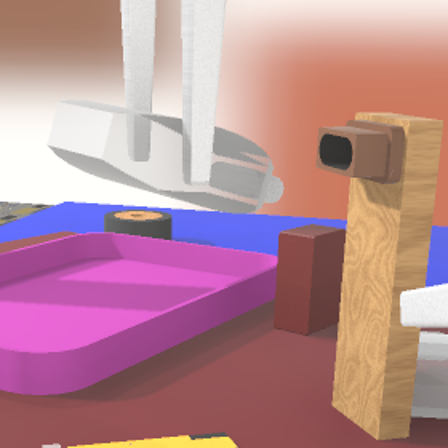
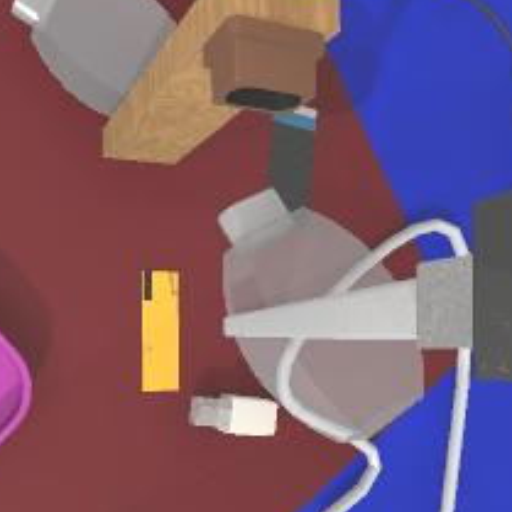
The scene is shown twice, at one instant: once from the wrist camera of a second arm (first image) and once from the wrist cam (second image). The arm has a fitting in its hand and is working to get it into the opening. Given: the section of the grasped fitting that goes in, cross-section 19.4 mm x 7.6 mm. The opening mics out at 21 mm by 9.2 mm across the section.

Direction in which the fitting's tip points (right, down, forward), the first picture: [0.71, 0.06, 0.70]
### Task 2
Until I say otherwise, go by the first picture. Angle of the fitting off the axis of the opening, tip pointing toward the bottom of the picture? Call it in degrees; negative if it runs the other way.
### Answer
13
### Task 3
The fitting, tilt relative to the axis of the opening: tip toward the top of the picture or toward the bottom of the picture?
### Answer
Down
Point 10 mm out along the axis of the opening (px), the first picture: (304, 152)
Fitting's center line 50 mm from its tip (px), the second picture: (344, 361)
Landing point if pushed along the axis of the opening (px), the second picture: (243, 115)
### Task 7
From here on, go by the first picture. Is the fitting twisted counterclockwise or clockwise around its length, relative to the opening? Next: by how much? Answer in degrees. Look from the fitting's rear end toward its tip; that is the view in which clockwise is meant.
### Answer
0°
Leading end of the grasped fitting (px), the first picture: (259, 186)
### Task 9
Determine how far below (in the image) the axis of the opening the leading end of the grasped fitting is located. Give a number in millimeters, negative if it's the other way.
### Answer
9
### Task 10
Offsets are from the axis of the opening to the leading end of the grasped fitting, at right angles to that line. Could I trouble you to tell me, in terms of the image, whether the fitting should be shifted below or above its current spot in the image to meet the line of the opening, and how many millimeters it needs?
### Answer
Above, 9 mm
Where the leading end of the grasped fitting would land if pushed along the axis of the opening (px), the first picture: (333, 184)
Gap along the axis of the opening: 24 mm
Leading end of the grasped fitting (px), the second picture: (245, 203)
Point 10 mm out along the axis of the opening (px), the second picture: (264, 139)
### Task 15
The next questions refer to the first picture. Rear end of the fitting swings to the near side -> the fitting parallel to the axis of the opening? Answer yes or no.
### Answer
No
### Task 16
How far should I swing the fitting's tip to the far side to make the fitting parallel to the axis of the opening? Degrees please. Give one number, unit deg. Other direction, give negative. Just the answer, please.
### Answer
-27
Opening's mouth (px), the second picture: (263, 99)
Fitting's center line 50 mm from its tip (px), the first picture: (133, 146)
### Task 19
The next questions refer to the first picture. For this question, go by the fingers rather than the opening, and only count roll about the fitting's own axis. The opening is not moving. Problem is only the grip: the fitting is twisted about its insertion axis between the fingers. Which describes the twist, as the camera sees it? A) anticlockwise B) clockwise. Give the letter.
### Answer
A
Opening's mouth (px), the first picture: (335, 151)
